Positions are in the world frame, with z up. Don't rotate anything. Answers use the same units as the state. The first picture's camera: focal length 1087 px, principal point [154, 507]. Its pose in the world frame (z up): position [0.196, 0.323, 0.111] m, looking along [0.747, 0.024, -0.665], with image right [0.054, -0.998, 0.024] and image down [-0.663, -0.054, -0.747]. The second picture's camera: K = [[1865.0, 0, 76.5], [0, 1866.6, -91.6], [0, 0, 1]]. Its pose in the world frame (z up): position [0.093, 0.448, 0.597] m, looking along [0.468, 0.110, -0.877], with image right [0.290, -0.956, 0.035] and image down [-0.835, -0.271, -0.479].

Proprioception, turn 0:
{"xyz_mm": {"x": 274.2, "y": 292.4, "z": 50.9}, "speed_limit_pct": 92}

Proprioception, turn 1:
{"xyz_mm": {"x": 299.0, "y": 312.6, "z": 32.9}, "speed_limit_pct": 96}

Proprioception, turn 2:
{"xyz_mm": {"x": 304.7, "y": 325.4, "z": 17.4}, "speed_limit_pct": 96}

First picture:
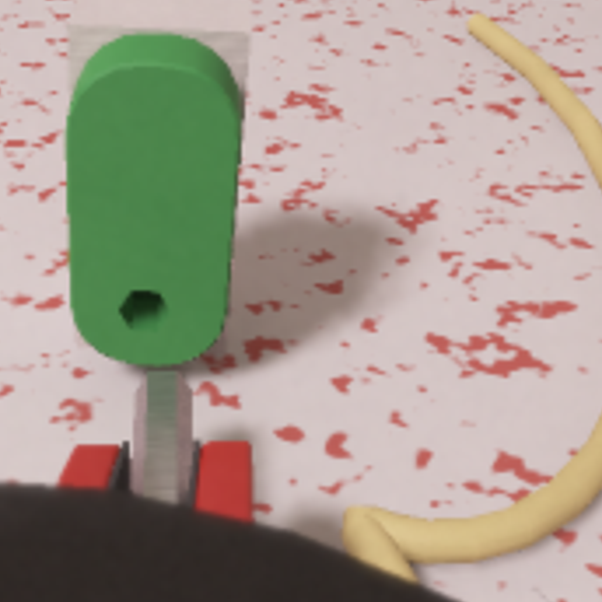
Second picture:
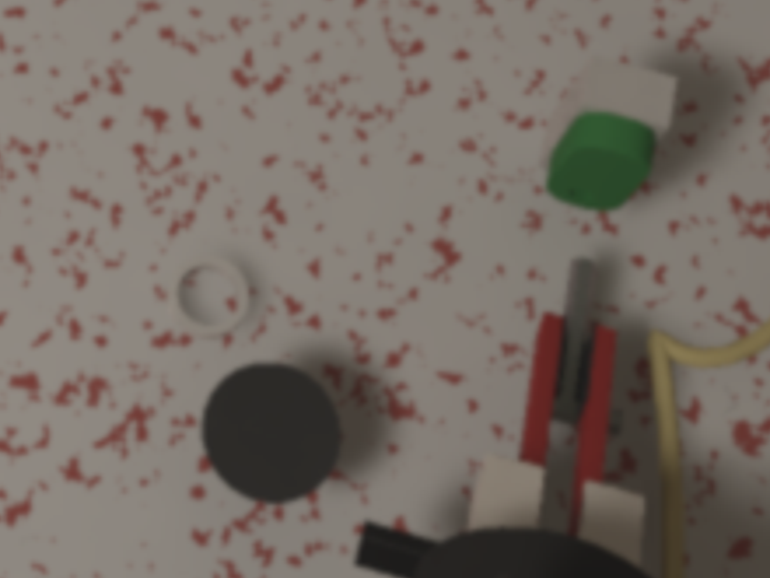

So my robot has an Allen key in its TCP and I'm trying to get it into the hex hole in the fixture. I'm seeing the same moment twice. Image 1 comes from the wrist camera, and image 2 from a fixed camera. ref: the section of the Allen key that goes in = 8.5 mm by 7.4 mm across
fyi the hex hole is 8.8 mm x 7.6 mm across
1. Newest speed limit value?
96%
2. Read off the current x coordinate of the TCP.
304.7 mm
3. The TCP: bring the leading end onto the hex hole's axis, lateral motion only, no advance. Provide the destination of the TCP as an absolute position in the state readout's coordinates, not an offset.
{"x": 304.7, "y": 329.6, "z": 16.8}
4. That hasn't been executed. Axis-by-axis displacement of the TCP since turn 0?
{"x": 30.5, "y": 33.0, "z": -33.5}
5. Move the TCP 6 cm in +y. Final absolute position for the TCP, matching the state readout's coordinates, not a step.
{"x": 304.7, "y": 385.4, "z": 17.4}
